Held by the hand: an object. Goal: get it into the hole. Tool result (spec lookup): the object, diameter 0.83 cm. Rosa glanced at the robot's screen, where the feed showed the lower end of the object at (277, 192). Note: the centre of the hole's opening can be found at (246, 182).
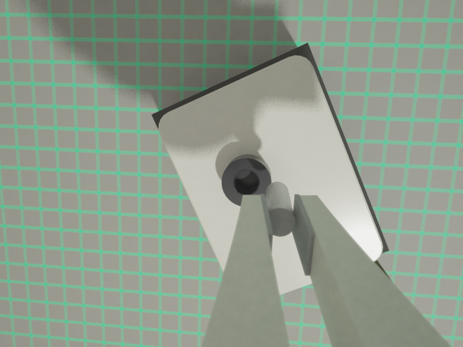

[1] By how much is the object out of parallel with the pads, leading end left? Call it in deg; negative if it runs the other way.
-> -6
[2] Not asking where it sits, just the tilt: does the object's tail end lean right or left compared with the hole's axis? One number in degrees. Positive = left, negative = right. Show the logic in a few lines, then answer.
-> Leading end at (277, 192)
30 mm back along its center line: (279, 216)
If it were straight, that would be at (279, 216)
The difference has a component of 0.0 px right
At about 3.52 px/mm, that's 0.0 / 3.52 = 0.0 mm
Its tail end leans asin(0.0 / 30) = 0° that way
Final answer: 0
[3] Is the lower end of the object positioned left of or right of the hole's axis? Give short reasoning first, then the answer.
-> Leading end at (277, 192), hole at (246, 182)
Gap along the axis ≈ 19.5 mm
Pushed straight in, it lands at (276, 181)
Its miss has a component of 29.9 px right
Scale that way ≈ 2.39 px/mm
Offset = 29.9 / 2.39 = 12.5 mm
Final answer: right
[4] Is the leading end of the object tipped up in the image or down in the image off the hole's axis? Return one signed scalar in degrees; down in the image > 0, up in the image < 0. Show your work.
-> Leading end at (277, 192)
30 mm back along its center line: (279, 216)
If it were straight, that would be at (279, 216)
The difference has a component of 0.0 px down in the image
At about 3.36 px/mm, that's 0.0 / 3.36 = 0.0 mm
Its tail end leans asin(0.0 / 30) = 0° that way
Final answer: 0
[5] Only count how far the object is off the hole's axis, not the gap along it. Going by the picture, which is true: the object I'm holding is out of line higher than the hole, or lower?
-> higher
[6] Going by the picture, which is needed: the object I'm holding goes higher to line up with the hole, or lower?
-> lower
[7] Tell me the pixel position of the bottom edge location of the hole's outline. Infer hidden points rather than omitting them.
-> (246, 195)
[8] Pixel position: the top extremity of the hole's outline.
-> (246, 170)
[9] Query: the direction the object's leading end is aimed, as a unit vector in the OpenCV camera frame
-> [0.10, -0.18, 0.98]
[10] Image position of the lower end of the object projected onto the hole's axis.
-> (243, 193)
